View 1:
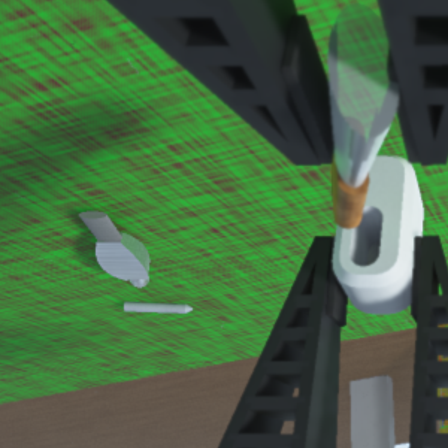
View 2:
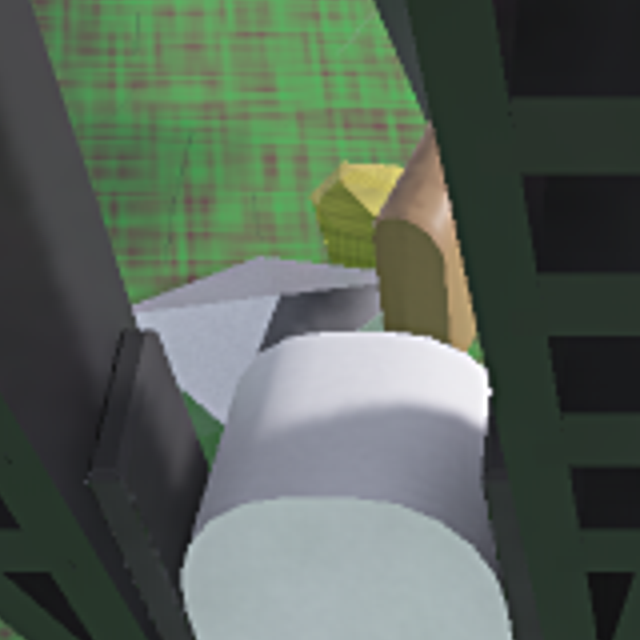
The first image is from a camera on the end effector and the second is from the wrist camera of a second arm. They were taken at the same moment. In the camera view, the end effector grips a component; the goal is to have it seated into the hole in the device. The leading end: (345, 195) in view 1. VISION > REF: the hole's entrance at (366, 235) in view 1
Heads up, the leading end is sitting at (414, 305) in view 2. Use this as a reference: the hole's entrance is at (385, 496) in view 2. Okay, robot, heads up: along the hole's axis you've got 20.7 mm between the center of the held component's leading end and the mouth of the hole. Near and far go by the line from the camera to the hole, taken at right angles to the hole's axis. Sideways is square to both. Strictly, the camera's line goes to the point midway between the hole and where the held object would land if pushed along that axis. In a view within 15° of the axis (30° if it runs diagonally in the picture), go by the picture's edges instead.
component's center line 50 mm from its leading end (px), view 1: (363, 71)
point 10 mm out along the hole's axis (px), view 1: (357, 214)
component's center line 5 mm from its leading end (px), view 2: (438, 259)
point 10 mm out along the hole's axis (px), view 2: (402, 411)
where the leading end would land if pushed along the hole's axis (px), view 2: (379, 472)
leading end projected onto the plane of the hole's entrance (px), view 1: (365, 242)

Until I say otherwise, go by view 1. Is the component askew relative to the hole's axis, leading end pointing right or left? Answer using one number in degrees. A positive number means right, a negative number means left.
-11

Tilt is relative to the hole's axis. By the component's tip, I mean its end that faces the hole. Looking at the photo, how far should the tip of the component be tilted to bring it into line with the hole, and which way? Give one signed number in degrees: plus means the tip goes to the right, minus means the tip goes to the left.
11°

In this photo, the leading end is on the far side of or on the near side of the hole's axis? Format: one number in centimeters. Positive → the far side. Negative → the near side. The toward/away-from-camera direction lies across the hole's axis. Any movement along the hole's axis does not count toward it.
-0.17

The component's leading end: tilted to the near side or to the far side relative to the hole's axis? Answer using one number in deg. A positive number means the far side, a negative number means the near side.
+18

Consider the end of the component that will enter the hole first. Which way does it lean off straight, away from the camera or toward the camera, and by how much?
Away from the camera, 18°

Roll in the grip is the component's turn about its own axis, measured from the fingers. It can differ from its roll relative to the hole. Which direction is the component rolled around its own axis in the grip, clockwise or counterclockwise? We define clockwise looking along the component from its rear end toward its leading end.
counterclockwise

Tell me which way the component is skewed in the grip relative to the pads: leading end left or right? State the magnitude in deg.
left, 18°

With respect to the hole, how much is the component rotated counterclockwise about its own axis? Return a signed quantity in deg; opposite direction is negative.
+9

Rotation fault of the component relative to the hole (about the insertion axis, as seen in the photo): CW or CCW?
CCW

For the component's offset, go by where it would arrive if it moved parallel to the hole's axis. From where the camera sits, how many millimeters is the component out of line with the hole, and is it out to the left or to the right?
0.9 mm, to the left

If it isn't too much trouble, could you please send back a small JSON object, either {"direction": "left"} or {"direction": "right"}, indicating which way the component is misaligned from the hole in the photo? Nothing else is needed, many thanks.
{"direction": "left"}
